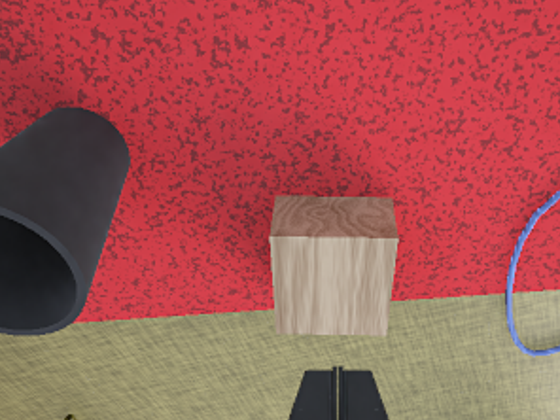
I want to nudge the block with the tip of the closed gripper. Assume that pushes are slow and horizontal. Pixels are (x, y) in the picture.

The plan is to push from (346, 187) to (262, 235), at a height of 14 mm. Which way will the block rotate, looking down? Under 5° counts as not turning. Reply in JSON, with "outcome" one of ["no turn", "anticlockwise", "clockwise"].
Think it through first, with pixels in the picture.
In the picture, it goes mostly left.
The center of mass is at (332, 267). Projected to the push's height, it's at (332, 262).
The push's line passes above the center of mass.
Pushing left, above the center of mass, turns it counterclockwise.
Answer: {"outcome": "anticlockwise"}
